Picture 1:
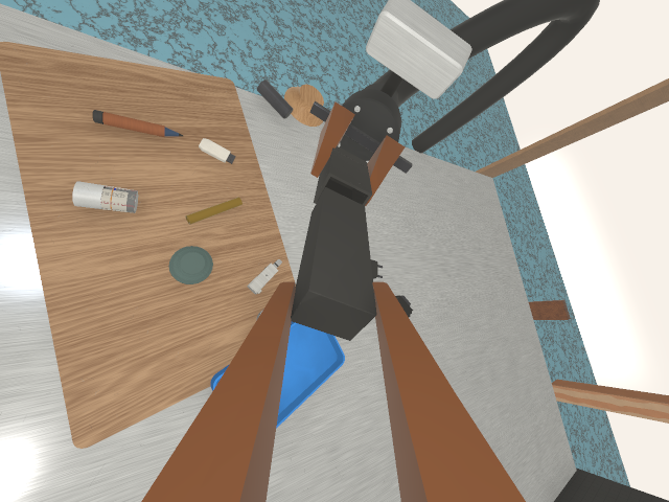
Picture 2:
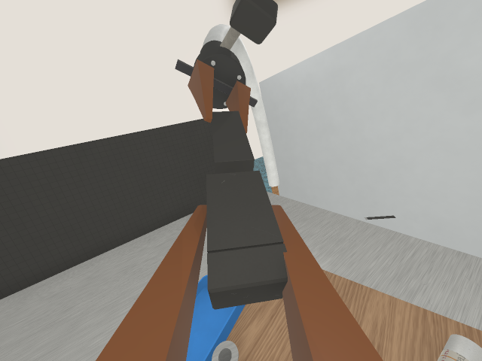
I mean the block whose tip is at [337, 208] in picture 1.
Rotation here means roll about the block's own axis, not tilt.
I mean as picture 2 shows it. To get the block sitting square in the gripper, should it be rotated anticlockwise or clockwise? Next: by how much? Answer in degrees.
27 degrees clockwise

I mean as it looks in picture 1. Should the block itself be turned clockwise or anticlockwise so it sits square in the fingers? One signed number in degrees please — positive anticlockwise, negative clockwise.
+27

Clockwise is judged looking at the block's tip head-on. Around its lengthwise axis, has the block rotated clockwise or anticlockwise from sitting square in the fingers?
anticlockwise
